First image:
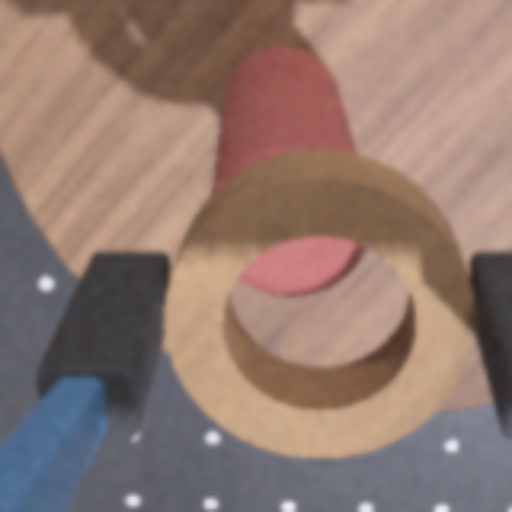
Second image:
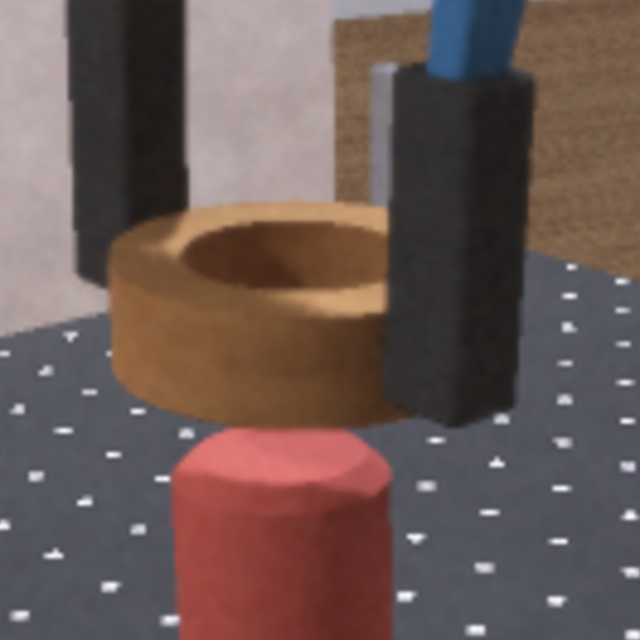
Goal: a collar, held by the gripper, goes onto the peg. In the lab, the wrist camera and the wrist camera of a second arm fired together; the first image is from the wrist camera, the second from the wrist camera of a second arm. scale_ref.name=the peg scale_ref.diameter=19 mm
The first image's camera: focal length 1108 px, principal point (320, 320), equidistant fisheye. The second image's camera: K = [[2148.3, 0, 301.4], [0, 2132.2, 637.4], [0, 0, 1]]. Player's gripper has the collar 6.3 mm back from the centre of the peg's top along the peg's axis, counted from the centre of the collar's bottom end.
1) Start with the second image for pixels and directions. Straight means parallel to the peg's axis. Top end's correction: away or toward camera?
away
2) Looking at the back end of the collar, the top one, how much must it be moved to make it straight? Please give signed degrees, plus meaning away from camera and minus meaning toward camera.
+2°
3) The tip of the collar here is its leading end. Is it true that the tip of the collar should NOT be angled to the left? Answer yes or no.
yes
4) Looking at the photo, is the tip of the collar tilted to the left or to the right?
To the left.
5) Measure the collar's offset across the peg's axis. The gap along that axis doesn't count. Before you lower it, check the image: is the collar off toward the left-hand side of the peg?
No
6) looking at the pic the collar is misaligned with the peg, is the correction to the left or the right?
to the left
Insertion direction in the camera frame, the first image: [-0.05, -0.44, 0.90]
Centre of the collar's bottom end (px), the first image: (320, 287)
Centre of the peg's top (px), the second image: (280, 452)
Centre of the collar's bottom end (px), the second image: (295, 363)
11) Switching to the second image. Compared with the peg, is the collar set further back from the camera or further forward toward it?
Further back
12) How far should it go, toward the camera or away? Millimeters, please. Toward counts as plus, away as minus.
+5.2 mm
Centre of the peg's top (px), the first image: (291, 228)
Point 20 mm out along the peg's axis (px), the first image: (297, 302)
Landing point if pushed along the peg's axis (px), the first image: (317, 265)
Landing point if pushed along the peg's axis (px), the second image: (297, 431)
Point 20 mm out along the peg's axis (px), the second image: (273, 224)
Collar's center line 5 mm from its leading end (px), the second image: (296, 308)
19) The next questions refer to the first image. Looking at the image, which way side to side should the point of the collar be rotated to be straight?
Left
